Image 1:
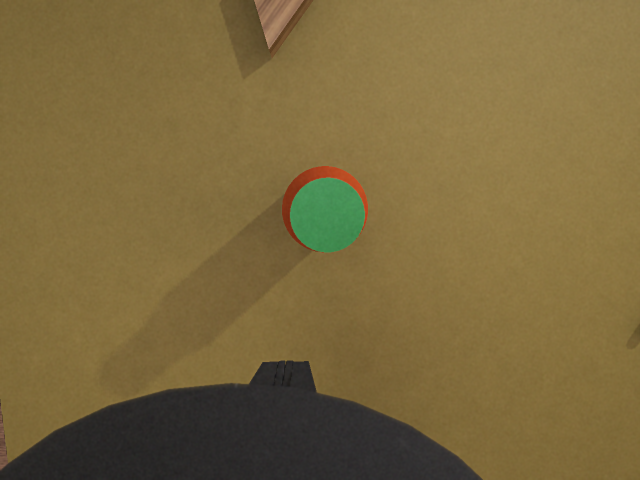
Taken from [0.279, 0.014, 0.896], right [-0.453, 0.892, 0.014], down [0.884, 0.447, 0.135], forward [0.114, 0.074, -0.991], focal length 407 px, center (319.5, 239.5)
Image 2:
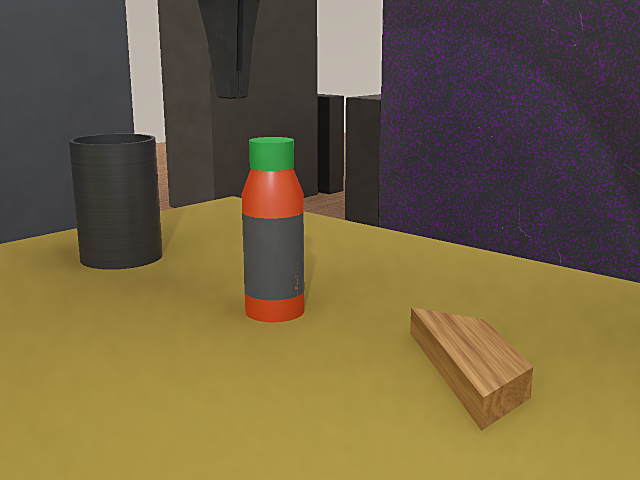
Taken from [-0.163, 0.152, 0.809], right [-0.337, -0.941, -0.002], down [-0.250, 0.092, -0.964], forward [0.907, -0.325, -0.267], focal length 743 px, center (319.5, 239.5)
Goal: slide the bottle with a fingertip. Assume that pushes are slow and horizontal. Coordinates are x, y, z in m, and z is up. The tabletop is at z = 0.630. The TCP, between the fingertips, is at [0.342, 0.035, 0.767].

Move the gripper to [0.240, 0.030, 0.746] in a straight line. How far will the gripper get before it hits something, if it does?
All the way
